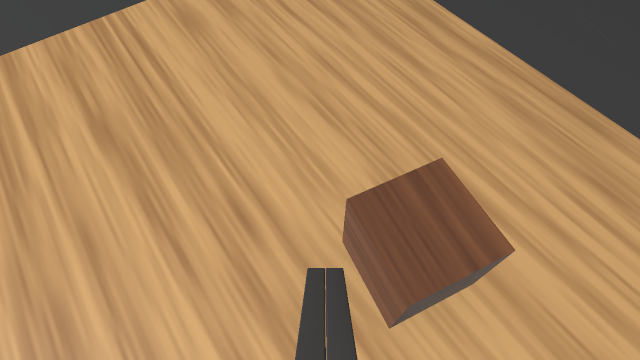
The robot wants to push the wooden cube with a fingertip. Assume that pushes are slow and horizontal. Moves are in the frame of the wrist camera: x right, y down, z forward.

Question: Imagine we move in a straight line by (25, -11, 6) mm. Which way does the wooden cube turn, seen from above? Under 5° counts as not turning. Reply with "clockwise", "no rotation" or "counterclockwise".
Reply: no rotation

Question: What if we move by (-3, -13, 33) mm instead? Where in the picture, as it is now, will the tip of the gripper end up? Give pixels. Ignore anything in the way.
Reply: (318, 238)

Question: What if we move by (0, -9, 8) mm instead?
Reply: (325, 257)
